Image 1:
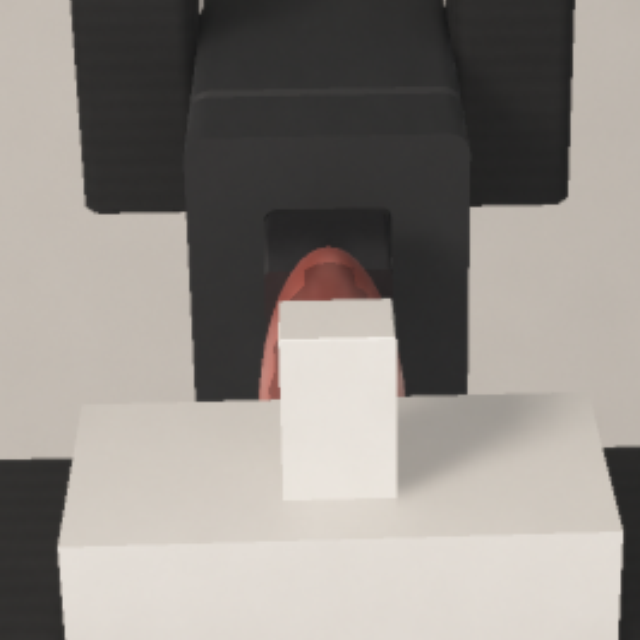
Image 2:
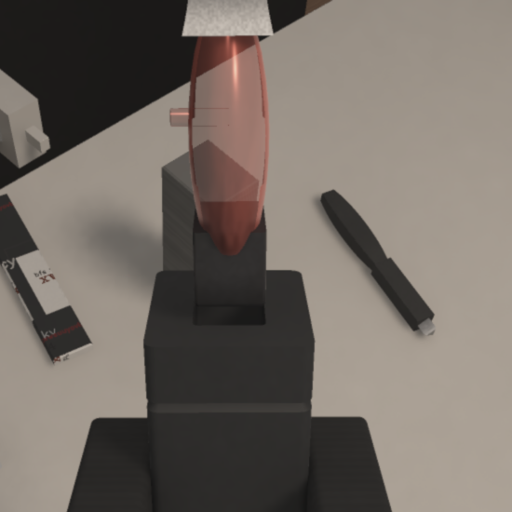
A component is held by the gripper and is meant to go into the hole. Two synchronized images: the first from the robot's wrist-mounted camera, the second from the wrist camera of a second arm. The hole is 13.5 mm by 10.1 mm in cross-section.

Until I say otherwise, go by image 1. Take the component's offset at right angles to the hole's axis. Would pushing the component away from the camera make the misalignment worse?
No

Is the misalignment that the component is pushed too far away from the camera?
No
